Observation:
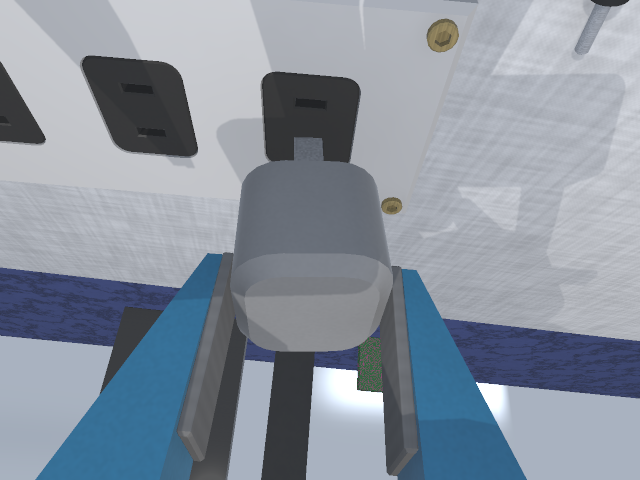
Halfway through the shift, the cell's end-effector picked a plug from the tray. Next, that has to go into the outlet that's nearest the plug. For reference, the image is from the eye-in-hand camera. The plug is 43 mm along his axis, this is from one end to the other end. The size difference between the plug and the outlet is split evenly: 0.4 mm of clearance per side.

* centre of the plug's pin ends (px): (306, 161)
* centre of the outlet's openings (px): (309, 126)
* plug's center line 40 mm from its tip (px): (310, 306)
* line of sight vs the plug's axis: 39.7°
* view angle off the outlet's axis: 39.0°
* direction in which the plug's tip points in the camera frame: [-0.04, -0.77, 0.64]

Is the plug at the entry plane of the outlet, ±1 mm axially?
no
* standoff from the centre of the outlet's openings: 8 mm
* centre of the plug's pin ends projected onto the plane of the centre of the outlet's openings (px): (309, 137)
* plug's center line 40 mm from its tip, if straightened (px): (290, 313)

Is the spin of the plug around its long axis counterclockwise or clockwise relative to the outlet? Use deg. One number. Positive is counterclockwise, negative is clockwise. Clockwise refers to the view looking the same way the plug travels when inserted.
0.0

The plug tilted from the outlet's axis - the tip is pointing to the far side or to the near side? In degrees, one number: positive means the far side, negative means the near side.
4.1

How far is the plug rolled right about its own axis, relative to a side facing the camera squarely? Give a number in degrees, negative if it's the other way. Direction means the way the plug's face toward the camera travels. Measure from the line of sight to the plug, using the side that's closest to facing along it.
3.2

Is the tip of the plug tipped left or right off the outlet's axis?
left

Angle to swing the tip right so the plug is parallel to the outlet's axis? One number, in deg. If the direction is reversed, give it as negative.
5.0

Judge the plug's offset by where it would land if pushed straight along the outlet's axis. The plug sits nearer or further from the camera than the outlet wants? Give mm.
Further, 3 mm.

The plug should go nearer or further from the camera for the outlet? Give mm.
Nearer, 3 mm.
